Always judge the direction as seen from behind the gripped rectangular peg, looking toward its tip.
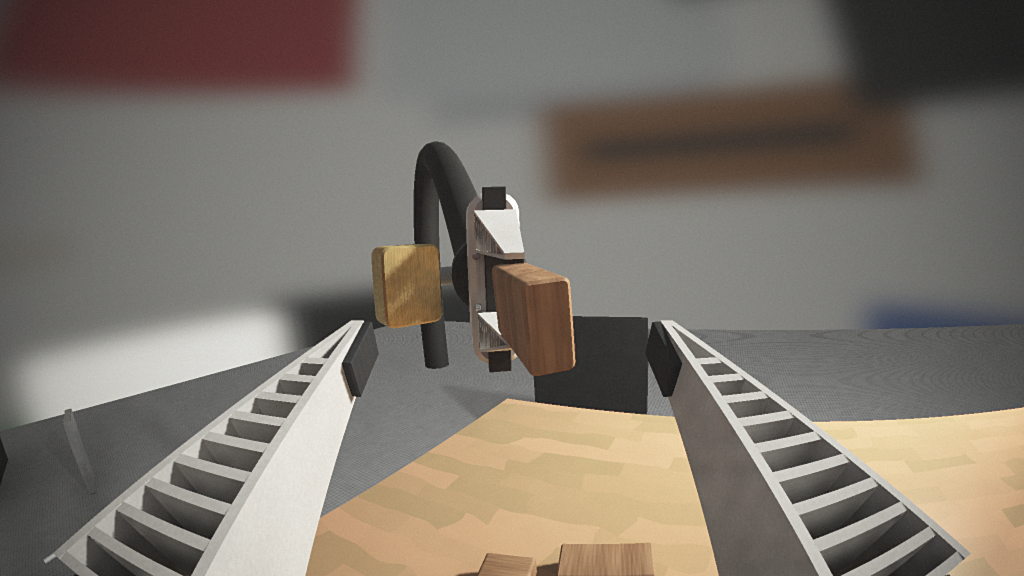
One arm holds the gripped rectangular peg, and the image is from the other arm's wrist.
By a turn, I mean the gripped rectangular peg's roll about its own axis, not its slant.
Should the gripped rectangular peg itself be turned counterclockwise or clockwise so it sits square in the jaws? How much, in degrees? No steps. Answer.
counterclockwise, 4 deg
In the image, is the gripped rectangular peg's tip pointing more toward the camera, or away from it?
toward
